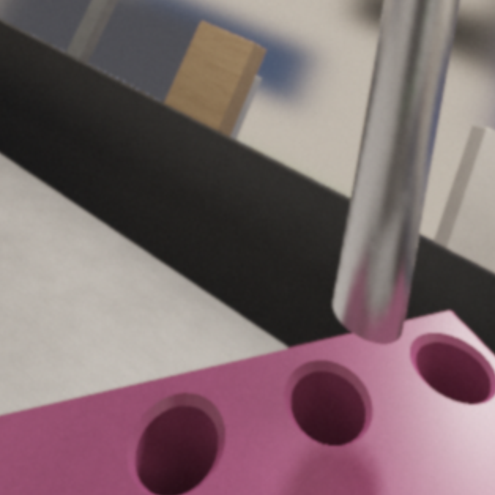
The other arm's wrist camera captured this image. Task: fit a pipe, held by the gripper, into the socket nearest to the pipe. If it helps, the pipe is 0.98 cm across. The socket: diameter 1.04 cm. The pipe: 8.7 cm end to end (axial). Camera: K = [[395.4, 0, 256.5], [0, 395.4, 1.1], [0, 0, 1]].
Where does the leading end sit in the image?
(367, 313)

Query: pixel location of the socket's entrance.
(327, 398)

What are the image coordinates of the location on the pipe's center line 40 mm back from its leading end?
(414, 40)

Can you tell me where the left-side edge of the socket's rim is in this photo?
(290, 391)

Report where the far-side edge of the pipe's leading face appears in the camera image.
(365, 290)

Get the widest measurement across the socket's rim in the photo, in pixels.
81 px

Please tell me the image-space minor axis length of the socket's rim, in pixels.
68 px

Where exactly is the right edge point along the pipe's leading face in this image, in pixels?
(402, 325)

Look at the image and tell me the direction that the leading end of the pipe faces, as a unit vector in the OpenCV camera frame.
[-0.16, 0.99, 0.02]

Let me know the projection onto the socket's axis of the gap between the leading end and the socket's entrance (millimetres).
11 mm

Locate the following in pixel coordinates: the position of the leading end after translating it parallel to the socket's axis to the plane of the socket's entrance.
(367, 388)

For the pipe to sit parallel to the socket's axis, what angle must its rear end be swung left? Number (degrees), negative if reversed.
10

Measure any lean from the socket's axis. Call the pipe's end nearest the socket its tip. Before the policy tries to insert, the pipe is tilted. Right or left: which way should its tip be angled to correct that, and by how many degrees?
Right, 10 degrees

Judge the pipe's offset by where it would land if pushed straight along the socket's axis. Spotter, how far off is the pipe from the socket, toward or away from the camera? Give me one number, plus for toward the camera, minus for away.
-3 mm

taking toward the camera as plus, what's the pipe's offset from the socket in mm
-3 mm
